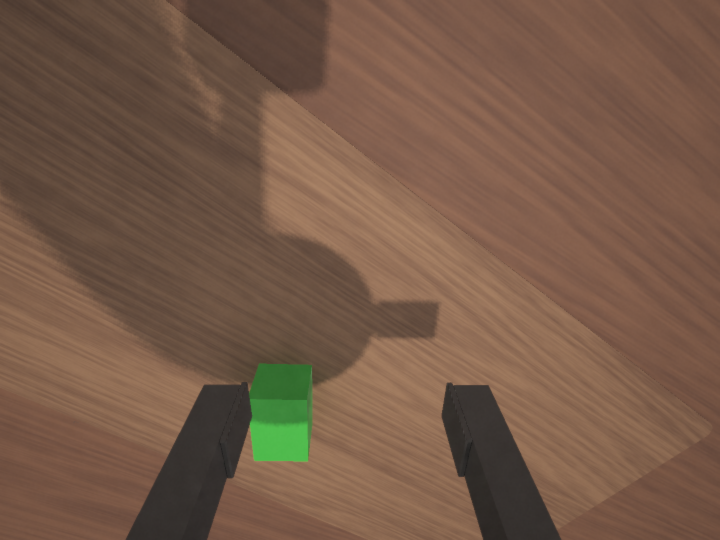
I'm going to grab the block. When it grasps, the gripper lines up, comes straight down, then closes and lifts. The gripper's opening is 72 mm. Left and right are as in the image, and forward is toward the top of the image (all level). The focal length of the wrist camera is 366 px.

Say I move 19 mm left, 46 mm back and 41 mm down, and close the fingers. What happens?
It's held firmly, and lifts cleanly.

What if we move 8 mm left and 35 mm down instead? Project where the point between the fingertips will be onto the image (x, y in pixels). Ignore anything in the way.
(330, 341)
